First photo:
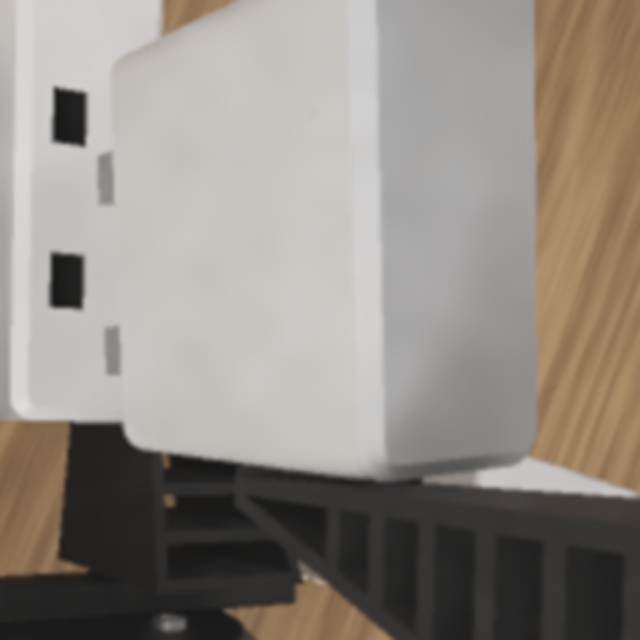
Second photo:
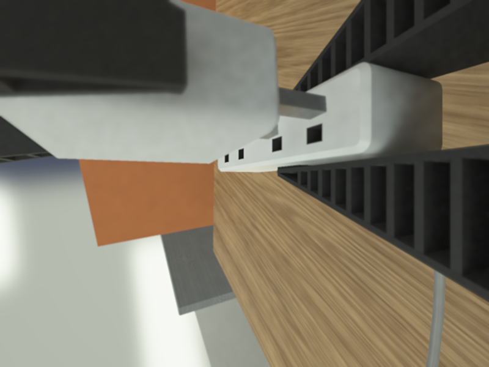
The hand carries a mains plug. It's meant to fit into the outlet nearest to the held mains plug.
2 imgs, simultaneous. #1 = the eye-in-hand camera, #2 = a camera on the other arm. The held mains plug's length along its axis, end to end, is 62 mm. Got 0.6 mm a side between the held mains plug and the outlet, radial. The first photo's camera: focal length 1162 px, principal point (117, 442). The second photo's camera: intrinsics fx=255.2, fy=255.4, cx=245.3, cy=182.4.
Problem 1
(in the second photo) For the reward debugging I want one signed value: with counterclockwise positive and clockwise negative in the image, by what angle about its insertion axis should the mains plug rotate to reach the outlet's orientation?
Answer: -5°
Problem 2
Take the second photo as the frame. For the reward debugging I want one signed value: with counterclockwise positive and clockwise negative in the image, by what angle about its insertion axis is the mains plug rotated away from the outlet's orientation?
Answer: 5°
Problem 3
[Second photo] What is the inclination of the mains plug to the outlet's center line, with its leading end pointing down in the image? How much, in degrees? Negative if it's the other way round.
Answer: 1
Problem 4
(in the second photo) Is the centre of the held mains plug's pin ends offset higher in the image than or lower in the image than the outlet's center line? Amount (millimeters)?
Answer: higher, 5.7 mm
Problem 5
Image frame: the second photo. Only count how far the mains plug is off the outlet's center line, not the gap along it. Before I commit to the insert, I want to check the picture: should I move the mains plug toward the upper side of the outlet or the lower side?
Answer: Move it toward the lower side in the picture.
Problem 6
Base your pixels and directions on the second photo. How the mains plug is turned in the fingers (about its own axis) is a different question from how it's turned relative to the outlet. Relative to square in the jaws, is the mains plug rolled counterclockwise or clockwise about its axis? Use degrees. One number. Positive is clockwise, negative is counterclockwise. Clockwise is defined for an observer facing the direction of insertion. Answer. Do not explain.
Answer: -5
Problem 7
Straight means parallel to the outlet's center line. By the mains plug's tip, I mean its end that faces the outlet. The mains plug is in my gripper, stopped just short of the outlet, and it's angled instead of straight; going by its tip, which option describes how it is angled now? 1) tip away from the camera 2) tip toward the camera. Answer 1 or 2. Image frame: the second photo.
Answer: 1
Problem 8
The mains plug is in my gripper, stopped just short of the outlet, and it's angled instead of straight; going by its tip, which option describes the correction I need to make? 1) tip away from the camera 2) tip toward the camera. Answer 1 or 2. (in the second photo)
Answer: 2
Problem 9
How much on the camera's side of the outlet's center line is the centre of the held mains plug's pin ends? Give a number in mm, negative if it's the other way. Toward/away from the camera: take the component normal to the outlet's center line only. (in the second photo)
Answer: 8.3
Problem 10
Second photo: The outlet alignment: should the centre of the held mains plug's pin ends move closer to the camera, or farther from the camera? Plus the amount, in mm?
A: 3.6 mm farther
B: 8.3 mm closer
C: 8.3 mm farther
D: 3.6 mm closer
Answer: C
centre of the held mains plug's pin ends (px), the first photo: (113, 266)
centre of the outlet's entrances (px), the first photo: (68, 199)
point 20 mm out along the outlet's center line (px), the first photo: (141, 172)
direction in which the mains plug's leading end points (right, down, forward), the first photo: [-0.47, -0.06, 0.88]
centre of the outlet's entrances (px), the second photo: (293, 140)
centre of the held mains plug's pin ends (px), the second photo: (293, 121)
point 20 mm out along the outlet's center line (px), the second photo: (238, 135)
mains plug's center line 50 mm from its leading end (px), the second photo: (100, 96)
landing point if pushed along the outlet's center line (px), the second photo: (310, 123)
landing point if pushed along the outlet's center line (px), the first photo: (91, 271)
